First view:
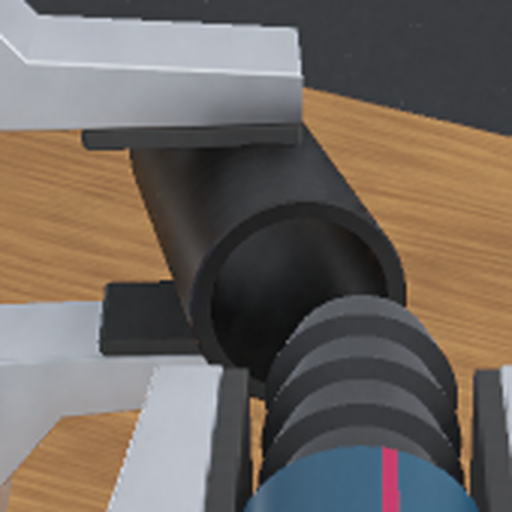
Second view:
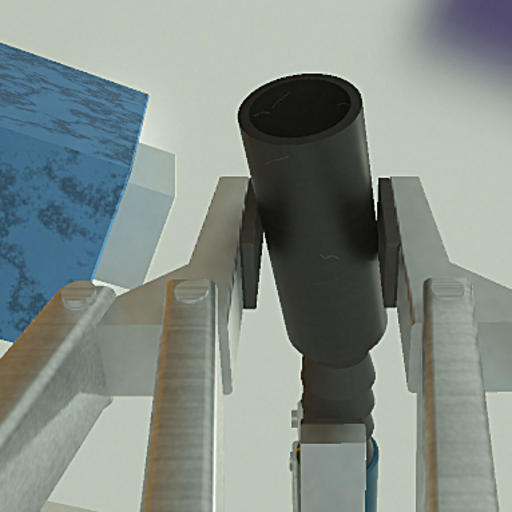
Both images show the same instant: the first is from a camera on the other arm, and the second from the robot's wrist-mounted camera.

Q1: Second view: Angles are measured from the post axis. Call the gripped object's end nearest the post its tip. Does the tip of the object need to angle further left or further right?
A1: Further left
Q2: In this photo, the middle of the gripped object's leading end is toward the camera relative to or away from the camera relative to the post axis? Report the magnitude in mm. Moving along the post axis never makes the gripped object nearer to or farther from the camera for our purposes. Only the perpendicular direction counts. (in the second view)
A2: toward, 5.4 mm
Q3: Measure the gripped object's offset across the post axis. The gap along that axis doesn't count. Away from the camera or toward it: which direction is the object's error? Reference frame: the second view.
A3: Toward the camera.
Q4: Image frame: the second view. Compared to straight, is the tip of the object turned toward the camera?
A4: No
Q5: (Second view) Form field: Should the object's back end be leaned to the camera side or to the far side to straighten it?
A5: The back end should be leaned 13° to the far side.
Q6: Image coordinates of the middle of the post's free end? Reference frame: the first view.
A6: (361, 359)
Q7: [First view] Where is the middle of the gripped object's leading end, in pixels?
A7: (300, 304)
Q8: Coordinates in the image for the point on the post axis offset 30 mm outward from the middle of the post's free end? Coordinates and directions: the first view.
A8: (361, 207)
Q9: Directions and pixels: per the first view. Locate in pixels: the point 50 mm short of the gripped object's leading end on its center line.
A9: (217, 151)
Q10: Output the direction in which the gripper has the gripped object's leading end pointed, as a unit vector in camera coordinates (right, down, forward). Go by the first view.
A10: [0.22, 0.39, -0.90]
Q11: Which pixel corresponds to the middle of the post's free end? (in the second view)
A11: (338, 349)
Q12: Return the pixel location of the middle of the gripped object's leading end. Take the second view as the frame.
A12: (337, 322)
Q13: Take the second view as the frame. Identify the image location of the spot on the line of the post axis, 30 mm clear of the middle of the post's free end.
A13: (339, 221)
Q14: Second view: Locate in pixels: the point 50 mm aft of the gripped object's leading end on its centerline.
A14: (300, 109)
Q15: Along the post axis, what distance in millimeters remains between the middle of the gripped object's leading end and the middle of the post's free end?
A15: 10.6 mm
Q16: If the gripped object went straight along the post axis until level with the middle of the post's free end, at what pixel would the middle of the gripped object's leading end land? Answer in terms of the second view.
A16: (336, 366)
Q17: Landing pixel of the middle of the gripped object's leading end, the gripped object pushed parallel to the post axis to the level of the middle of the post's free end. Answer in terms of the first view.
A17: (296, 364)
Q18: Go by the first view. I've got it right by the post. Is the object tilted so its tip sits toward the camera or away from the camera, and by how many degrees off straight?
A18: Tip toward the camera, 8°
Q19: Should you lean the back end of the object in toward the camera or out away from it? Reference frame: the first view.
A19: toward
